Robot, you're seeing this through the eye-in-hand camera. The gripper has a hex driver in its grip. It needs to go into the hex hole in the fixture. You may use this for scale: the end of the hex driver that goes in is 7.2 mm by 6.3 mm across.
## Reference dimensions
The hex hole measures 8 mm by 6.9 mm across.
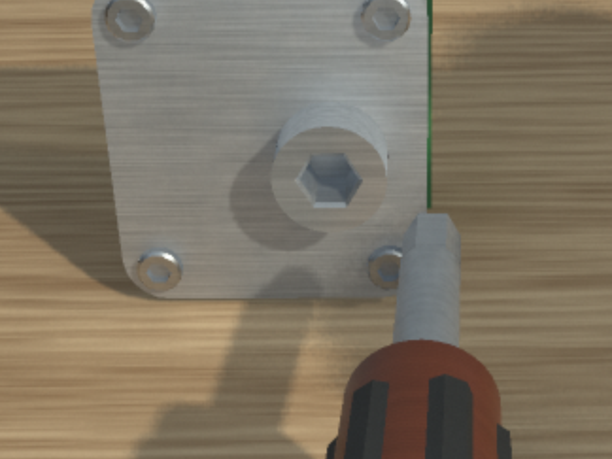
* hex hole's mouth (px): [329, 180]
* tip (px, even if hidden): [432, 234]
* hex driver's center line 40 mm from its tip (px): [421, 413]
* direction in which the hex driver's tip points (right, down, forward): [0.04, -0.50, 0.87]
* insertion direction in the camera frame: [-0.01, -0.51, 0.86]
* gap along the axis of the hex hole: 14.8 mm
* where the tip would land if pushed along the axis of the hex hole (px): [430, 184]

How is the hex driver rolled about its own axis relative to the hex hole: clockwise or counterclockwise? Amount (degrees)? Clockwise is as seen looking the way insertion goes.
clockwise, 1 degree

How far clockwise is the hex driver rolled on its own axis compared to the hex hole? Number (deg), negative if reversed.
1

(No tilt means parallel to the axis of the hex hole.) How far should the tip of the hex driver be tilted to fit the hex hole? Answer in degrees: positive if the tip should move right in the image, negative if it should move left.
-3°

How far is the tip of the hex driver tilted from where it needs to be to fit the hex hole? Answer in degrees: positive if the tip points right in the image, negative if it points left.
+3°

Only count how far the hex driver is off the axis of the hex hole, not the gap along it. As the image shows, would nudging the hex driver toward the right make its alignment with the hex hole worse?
Yes
